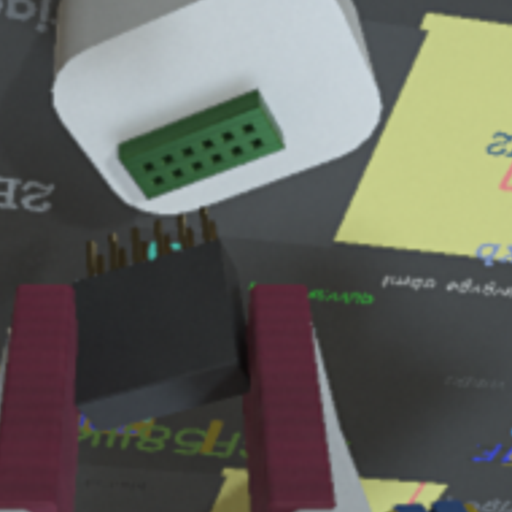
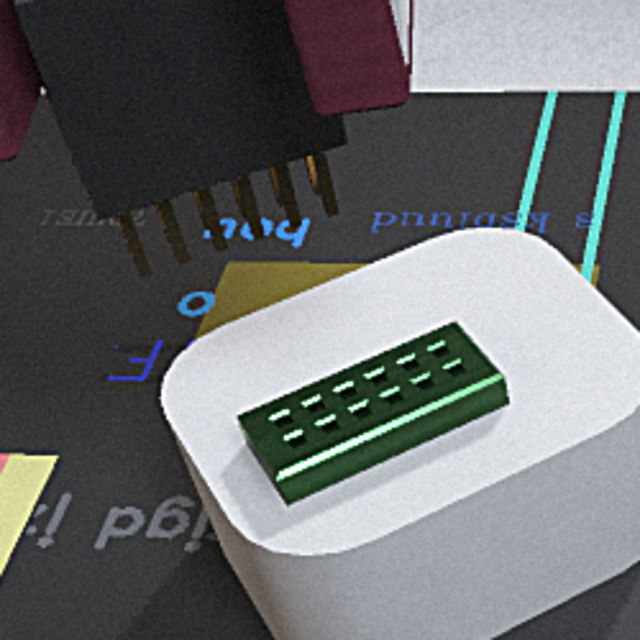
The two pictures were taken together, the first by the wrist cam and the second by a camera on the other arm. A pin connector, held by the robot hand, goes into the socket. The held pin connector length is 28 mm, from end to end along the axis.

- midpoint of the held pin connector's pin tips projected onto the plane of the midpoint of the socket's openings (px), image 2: (286, 386)
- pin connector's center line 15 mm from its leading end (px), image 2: (190, 84)
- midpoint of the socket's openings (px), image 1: (201, 155)
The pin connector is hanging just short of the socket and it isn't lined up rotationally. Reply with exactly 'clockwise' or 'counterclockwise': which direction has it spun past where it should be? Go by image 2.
clockwise
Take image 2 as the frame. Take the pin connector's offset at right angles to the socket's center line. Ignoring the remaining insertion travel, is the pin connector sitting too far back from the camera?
Yes.
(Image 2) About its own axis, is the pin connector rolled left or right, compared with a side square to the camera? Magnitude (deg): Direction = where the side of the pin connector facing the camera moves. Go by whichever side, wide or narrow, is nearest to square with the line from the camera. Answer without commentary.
7° right
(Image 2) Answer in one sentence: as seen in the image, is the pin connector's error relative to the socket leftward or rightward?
Its error is leftward.
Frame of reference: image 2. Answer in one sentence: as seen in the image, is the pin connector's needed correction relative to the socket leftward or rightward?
Its needed correction is rightward.
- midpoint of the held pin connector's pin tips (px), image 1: (150, 232)
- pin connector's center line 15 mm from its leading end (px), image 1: (158, 317)
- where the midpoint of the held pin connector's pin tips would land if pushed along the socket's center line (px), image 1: (147, 145)
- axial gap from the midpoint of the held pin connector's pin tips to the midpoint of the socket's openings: 19 mm
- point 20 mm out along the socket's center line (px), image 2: (324, 225)
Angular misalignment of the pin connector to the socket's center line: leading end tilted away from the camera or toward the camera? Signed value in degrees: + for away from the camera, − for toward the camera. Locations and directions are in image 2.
3
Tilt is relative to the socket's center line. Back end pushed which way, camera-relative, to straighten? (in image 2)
Away from the camera.
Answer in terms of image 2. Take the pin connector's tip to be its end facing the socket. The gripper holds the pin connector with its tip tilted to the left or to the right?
The tip is tilted to the left.
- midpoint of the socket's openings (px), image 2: (370, 393)
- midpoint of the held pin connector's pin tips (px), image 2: (234, 230)
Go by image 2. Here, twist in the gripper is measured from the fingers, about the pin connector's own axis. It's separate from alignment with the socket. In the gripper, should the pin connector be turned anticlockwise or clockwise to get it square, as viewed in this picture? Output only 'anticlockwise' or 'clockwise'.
clockwise
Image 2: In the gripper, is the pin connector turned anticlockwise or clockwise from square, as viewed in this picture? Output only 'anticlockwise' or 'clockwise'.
anticlockwise
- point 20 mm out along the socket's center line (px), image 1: (209, 249)
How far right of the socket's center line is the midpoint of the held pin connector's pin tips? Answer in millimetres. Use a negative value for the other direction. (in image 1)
-8
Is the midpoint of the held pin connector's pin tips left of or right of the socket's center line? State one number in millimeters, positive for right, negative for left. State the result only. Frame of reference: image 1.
-8
